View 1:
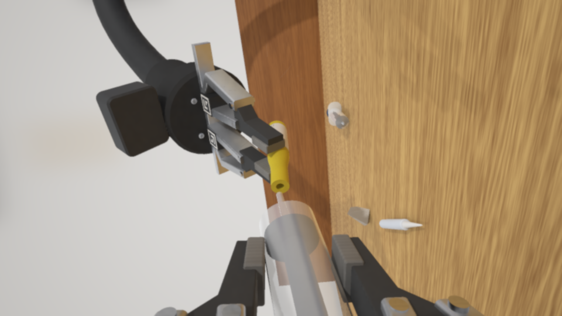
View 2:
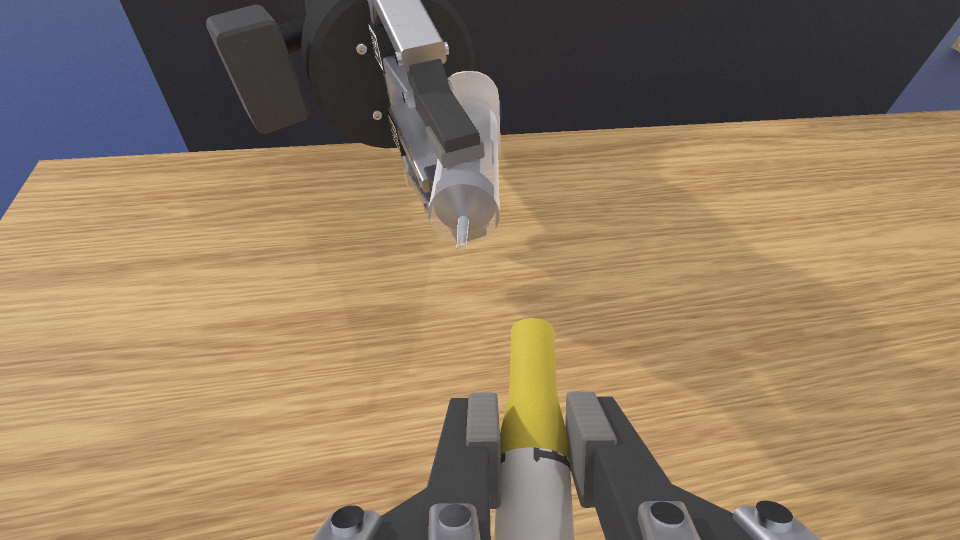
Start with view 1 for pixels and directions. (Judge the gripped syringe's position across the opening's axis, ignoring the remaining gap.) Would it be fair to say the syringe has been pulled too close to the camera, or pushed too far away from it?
pulled
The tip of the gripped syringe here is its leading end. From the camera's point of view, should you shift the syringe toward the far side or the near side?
The far side
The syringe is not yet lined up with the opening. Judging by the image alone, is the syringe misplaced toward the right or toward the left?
Toward the left
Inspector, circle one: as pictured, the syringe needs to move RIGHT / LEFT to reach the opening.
Right
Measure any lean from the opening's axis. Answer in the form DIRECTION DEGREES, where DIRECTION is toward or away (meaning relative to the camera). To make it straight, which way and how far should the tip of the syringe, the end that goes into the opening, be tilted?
toward 3
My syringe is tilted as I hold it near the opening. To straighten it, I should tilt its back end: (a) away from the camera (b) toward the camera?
a
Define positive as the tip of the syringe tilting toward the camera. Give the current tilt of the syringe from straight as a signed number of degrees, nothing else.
-3
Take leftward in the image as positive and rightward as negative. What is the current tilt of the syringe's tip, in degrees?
8°
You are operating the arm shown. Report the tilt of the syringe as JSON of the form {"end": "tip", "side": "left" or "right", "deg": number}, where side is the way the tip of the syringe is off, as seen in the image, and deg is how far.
{"end": "tip", "side": "left", "deg": 8}
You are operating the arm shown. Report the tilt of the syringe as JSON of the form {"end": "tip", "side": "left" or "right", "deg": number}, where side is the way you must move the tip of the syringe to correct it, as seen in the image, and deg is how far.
{"end": "tip", "side": "right", "deg": 8}
